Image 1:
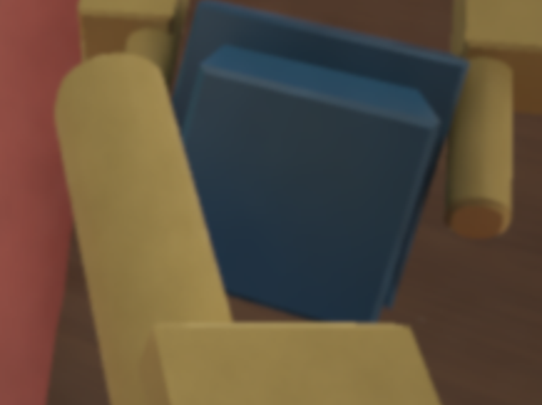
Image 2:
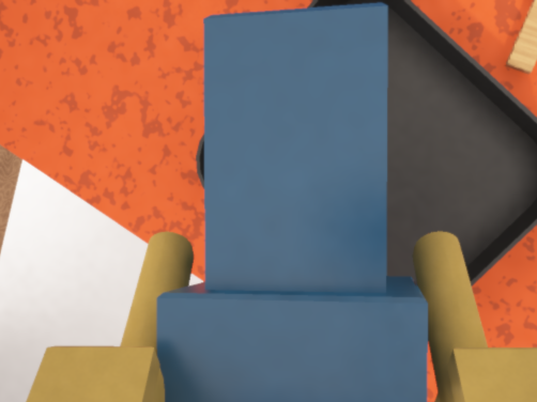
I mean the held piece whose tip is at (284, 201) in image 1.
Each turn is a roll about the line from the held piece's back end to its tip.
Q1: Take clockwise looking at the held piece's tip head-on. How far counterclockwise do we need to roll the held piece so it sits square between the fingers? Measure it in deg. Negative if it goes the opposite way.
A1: 9
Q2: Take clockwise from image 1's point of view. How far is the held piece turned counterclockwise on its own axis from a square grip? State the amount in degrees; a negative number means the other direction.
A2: -9
